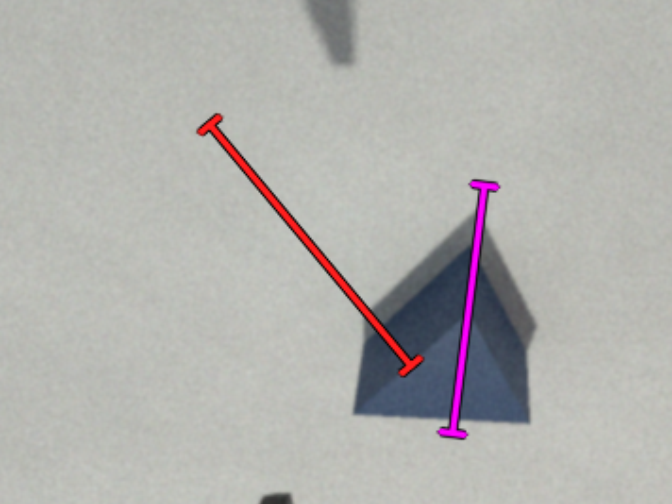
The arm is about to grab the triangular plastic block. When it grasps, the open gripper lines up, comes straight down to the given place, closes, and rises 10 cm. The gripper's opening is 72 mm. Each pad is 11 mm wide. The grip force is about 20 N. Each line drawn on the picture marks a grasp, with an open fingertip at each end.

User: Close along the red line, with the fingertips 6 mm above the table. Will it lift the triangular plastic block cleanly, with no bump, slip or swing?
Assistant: No.
